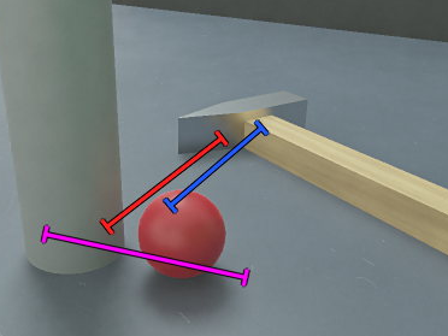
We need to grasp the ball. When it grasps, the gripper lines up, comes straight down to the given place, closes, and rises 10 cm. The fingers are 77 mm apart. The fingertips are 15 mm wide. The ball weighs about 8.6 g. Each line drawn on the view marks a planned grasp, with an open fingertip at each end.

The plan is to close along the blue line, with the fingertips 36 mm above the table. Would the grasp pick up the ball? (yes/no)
no
